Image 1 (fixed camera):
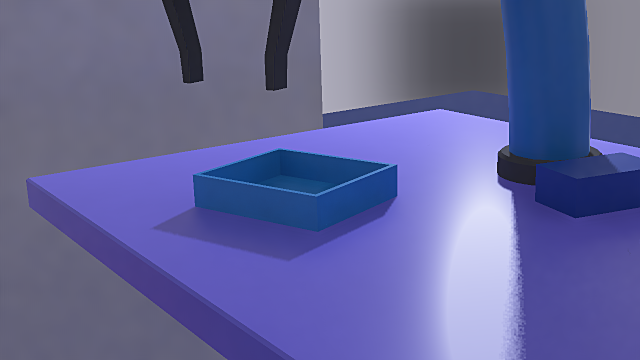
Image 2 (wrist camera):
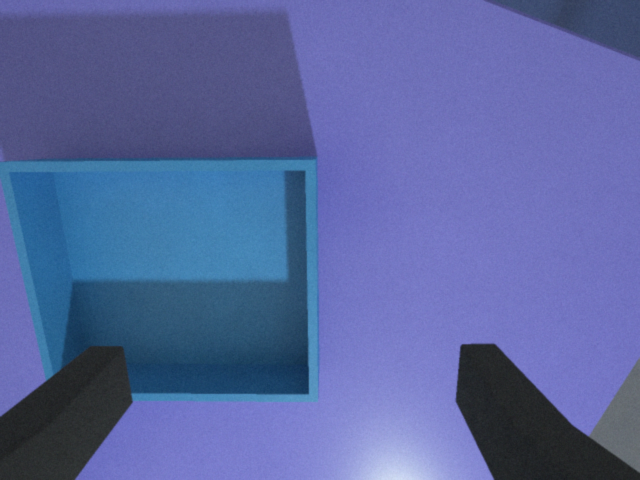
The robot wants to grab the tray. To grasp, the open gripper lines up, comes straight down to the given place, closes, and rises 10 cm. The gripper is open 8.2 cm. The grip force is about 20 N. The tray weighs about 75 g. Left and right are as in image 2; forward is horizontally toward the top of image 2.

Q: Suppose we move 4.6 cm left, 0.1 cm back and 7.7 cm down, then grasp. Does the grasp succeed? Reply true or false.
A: false

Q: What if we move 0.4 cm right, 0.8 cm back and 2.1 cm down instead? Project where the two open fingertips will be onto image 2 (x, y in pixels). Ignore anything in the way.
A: (179, 358) and (446, 357)
